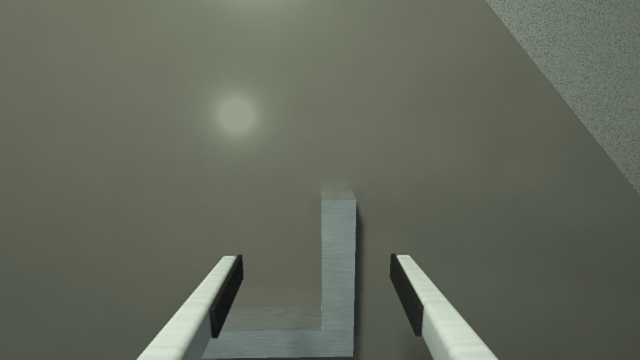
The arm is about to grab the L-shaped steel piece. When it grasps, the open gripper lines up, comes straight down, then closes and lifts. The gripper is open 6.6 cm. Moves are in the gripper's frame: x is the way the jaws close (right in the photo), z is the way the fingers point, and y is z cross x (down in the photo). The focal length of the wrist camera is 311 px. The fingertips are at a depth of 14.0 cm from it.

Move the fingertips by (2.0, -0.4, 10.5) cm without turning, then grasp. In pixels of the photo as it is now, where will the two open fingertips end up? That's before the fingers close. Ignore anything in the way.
(299, 195) and (384, 194)

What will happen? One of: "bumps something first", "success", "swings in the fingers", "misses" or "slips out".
swings in the fingers

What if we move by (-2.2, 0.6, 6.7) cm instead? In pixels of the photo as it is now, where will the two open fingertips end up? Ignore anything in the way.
(233, 225) and (333, 224)

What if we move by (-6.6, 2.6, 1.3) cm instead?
(122, 301) and (252, 300)

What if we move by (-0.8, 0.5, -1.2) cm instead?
(218, 291) and (377, 290)

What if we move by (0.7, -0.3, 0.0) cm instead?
(258, 260) and (406, 259)

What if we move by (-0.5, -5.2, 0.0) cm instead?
(224, 149) and (384, 149)

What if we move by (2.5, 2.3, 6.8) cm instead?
(305, 247) and (402, 246)

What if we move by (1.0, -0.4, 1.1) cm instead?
(269, 246) and (406, 245)
